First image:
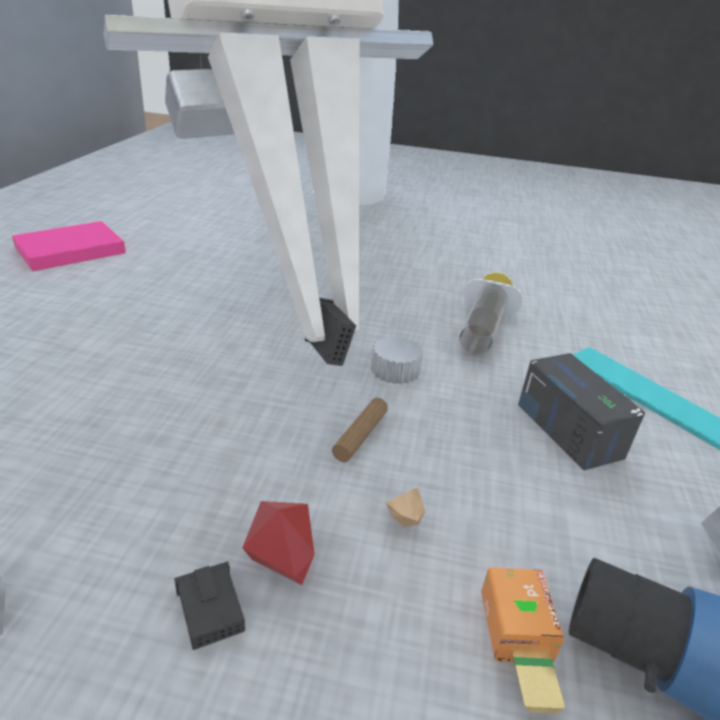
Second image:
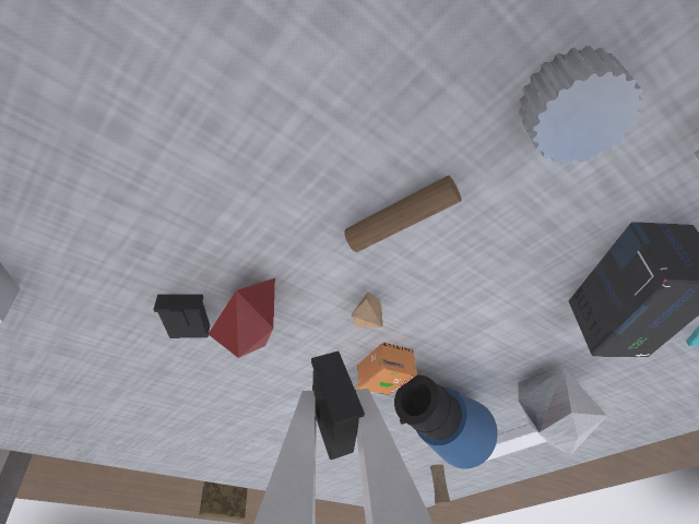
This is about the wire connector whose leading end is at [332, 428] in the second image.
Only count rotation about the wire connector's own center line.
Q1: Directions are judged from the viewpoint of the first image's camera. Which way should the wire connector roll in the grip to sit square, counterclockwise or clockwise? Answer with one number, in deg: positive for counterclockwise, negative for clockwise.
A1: 17
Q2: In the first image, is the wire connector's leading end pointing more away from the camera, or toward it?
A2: toward
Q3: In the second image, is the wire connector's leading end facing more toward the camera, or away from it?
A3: away
